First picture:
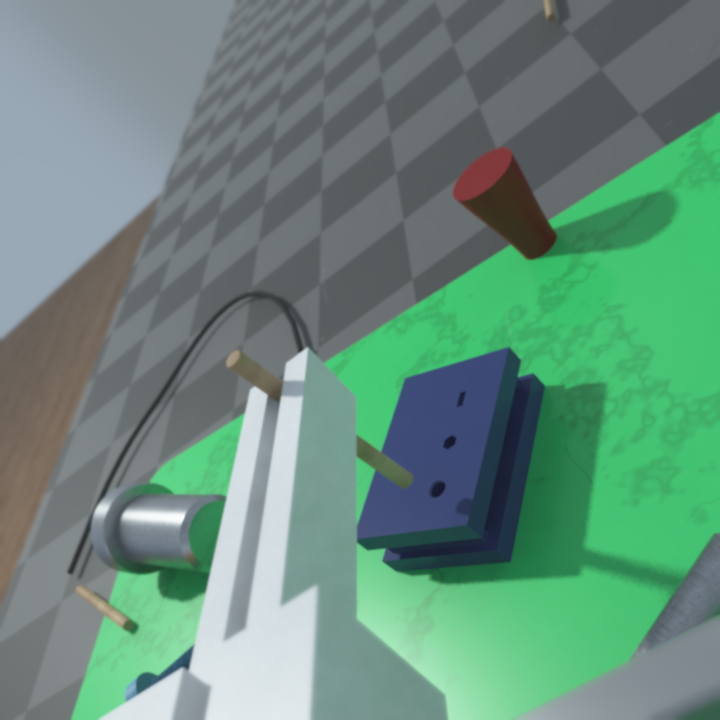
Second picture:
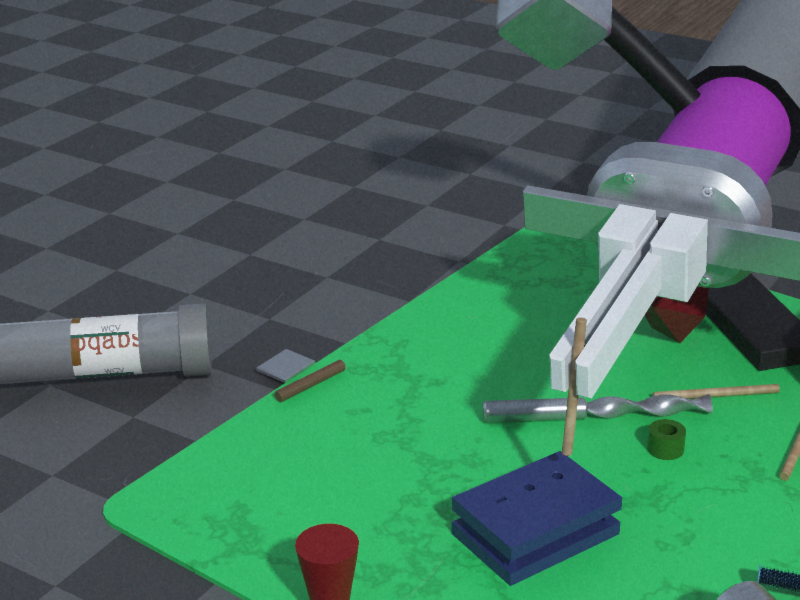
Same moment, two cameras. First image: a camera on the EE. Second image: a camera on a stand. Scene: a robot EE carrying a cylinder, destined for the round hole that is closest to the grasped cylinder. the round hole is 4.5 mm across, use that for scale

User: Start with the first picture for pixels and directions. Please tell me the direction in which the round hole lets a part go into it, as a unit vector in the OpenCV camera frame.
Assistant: [0.65, 0.59, 0.48]
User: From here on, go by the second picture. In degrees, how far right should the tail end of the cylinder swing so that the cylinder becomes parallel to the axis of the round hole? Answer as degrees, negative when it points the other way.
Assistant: -2.8
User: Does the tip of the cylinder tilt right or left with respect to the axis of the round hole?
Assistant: left
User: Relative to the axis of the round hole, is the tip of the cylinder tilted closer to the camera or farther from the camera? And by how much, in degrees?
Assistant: 7.0 degrees closer
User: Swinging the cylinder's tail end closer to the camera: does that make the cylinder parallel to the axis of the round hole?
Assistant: yes
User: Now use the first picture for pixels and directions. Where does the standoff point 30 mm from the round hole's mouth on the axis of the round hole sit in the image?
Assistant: (357,420)
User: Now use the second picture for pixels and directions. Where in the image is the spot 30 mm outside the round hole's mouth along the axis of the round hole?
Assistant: (560,410)
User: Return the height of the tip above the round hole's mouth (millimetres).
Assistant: 9.5
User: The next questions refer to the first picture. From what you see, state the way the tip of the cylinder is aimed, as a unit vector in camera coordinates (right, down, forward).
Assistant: [0.63, 0.51, 0.58]
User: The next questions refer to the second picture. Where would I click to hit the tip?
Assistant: (566,453)
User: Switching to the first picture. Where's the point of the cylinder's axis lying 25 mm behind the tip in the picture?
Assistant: (337,432)
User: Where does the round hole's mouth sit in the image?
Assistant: (437,488)
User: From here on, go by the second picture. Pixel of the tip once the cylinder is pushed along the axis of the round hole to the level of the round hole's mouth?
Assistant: (565,473)
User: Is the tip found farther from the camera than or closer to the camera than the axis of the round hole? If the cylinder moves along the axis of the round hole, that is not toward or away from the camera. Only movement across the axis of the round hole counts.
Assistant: farther
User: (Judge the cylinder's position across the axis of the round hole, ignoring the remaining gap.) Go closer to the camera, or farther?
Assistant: Closer.
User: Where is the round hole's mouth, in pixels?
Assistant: (557,475)
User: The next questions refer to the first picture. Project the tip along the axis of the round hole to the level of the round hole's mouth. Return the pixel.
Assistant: (431,501)
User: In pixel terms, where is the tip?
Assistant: (406,481)
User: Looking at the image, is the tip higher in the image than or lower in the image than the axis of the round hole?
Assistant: lower
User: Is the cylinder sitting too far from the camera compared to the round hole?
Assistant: No
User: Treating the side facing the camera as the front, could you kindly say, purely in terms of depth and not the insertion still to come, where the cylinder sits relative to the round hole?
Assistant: In front of it
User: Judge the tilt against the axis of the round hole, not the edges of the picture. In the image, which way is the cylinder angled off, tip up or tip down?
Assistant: Tip up
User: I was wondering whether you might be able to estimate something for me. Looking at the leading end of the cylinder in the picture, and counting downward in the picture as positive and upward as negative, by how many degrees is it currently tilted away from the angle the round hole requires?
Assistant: -3.4°
